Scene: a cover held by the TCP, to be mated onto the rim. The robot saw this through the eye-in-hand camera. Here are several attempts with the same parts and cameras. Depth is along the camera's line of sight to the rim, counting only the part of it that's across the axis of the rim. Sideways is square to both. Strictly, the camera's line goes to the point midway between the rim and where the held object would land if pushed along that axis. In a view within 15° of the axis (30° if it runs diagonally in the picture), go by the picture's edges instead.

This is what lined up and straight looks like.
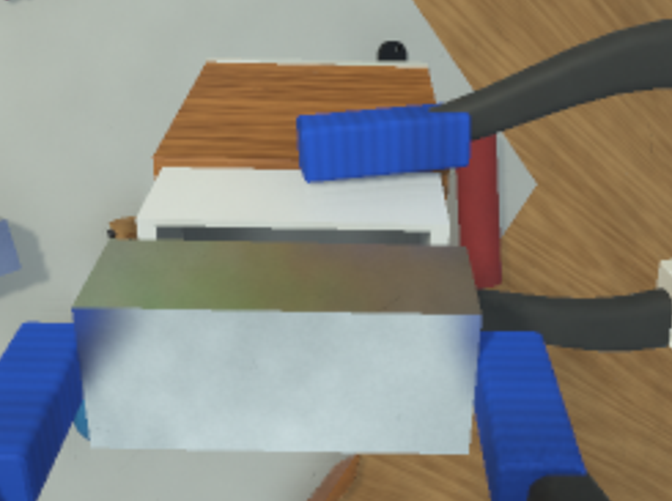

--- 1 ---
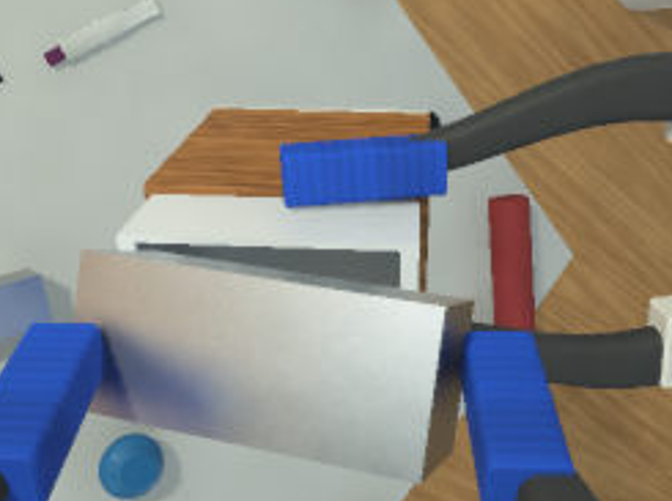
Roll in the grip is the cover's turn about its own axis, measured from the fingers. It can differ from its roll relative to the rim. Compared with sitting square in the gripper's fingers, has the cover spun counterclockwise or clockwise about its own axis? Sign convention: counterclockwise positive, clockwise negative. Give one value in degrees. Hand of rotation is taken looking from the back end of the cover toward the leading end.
-7

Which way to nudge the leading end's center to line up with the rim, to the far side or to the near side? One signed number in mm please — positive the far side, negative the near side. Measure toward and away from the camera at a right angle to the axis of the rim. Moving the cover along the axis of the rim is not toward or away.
-0.4

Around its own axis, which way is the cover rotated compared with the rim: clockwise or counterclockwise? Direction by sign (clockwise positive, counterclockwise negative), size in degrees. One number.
3

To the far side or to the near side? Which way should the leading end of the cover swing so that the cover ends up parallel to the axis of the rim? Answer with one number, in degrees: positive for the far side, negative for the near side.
-16
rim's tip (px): [268, 295]

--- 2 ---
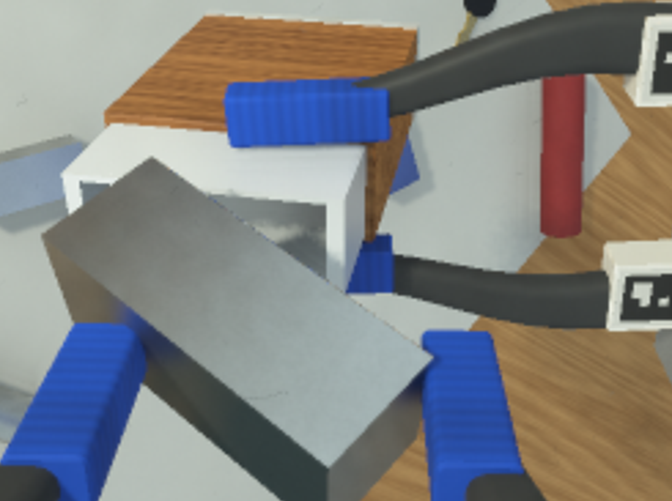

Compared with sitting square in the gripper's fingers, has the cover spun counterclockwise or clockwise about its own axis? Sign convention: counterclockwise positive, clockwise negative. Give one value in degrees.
-2

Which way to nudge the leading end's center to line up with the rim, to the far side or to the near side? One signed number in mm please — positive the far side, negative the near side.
15.2

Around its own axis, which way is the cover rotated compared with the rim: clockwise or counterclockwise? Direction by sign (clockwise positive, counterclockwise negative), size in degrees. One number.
11

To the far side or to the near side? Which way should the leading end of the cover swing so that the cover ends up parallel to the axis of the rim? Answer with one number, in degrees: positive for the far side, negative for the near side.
29
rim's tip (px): [204, 236]

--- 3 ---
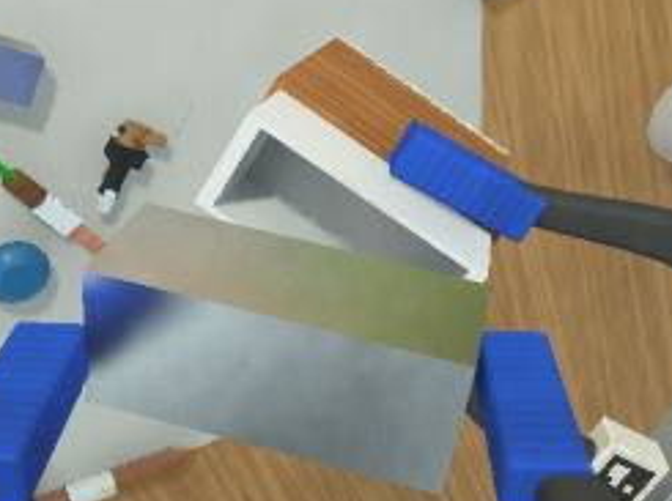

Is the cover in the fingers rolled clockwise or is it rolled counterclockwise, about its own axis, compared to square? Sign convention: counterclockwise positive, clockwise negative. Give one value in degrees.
-7

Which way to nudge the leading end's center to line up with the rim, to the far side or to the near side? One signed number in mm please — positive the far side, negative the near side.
-2.9

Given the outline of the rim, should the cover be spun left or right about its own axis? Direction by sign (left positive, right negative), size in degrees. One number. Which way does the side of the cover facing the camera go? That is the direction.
-23

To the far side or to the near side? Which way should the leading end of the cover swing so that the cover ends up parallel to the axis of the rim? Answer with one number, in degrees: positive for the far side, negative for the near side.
10
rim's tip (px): [339, 238]

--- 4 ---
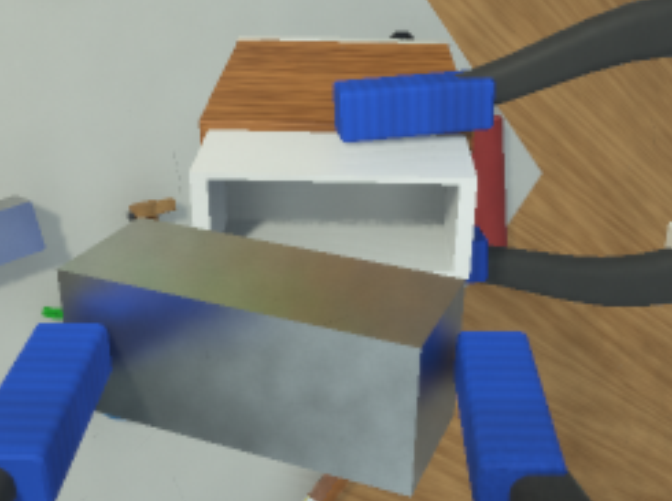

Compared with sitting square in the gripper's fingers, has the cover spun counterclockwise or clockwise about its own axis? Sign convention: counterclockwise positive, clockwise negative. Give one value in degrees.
0

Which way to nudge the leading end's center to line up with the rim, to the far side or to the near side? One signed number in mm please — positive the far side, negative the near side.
-2.8

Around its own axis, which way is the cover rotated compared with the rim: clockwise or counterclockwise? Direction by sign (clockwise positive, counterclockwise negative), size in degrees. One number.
0
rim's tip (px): [333, 227]

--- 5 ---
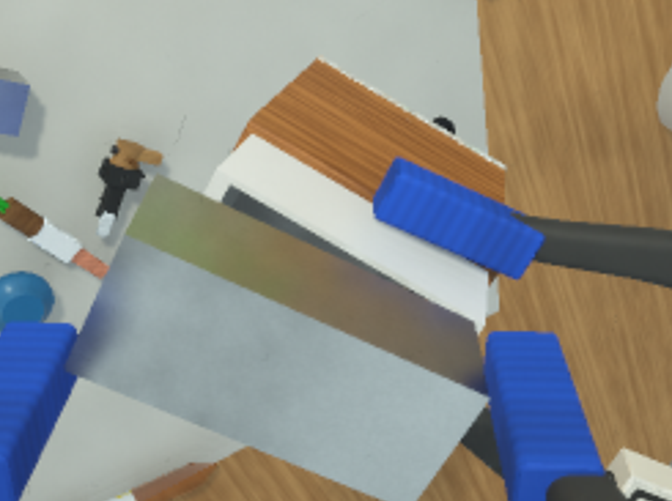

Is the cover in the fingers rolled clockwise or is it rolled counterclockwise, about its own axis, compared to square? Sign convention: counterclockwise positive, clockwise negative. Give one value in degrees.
-27

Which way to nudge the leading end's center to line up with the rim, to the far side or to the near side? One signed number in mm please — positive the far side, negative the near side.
0.5

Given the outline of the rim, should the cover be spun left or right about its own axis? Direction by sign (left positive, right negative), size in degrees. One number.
-1

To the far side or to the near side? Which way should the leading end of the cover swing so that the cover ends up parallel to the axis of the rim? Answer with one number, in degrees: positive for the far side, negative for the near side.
1
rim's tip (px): [323, 294]
